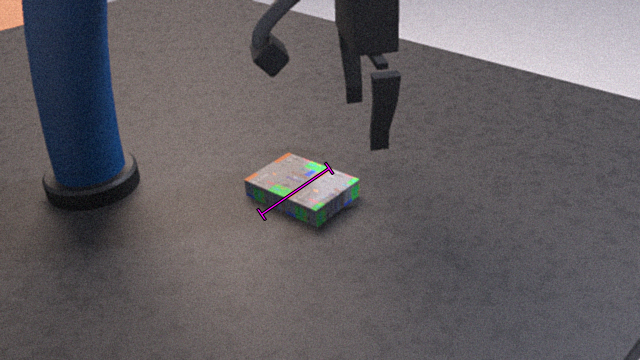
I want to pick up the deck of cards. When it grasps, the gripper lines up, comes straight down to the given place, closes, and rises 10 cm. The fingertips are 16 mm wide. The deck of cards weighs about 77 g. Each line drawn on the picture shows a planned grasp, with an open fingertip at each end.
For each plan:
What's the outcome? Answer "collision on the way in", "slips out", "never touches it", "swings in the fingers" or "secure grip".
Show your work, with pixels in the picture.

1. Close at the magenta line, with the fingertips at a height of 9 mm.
Open fingertips: (261, 214) and (329, 168)
Way in: clear.
The fingers overlap it by 8 mm from their tips.
Width at the pads: 62 mm
Once gripped, the pads press on it head-on.
Weight: about 77 g
Center of mass: (301, 187), 1 mm horizontally from the middle of where it's gripped
The pads can hold that.
Answer: secure grip
